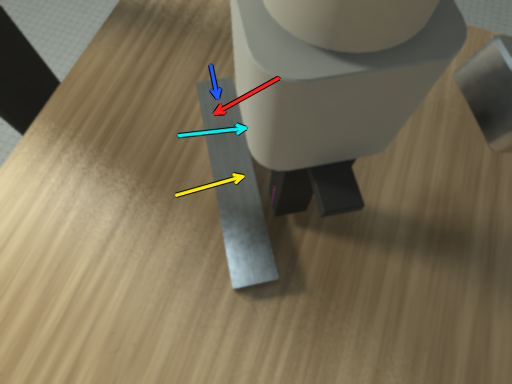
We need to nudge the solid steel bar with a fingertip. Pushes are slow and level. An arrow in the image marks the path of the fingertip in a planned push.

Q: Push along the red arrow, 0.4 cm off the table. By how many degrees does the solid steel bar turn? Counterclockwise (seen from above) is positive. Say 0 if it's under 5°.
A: 18
